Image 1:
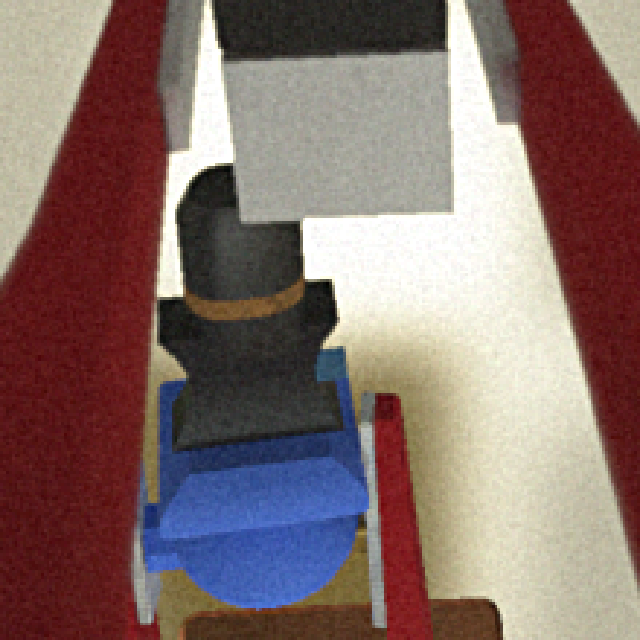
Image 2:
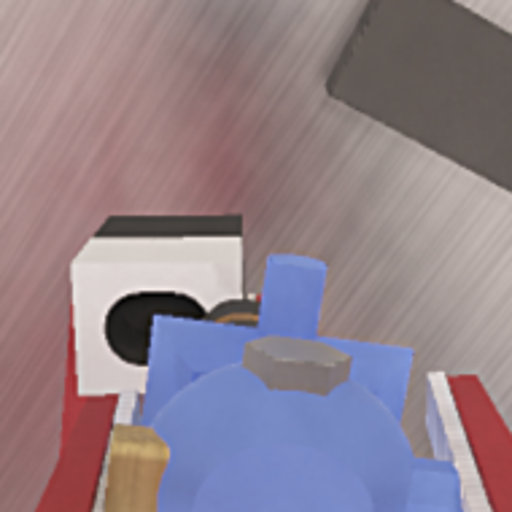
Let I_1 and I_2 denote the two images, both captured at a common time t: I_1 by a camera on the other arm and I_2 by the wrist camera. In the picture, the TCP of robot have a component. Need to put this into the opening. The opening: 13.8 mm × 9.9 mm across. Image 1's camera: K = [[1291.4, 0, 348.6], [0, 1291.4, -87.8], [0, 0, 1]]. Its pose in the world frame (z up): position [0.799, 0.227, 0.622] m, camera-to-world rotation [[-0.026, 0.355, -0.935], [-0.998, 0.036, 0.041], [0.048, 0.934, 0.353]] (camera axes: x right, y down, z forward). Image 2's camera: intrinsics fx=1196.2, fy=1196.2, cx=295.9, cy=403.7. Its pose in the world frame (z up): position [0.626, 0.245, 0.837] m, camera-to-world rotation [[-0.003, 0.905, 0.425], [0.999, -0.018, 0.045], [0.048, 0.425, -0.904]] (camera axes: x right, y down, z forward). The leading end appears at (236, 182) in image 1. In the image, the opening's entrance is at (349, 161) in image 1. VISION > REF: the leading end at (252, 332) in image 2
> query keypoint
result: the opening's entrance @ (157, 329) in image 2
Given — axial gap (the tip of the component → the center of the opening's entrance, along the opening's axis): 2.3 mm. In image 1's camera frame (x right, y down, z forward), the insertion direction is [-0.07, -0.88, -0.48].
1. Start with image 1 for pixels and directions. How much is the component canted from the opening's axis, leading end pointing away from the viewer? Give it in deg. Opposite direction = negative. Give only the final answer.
0

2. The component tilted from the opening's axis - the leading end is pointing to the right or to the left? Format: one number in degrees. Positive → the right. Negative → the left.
2

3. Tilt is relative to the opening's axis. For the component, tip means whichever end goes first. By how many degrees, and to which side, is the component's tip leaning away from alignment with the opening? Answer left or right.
2 degrees, right

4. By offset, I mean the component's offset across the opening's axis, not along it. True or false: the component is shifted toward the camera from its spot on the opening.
False

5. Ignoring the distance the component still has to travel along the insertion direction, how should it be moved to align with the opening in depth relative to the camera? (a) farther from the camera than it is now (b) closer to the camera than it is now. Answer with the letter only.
b

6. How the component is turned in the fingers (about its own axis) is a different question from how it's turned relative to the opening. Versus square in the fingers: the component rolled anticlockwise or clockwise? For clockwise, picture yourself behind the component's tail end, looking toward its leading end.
Clockwise

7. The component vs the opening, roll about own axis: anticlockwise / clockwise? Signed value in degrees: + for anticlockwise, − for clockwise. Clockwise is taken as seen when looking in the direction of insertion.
-9
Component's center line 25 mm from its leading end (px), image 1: (250, 352)
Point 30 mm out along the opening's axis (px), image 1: (366, 365)
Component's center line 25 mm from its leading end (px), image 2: (261, 387)
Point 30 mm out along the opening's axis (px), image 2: (135, 397)
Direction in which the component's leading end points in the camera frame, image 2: [-0.07, -0.30, 0.95]
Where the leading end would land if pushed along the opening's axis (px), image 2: (252, 327)
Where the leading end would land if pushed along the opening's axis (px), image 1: (233, 165)

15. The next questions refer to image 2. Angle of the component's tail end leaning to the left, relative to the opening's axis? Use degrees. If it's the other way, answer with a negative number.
-2

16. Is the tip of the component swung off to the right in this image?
No.

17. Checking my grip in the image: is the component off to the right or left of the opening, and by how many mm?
Right, 12 mm

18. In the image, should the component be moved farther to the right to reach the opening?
No
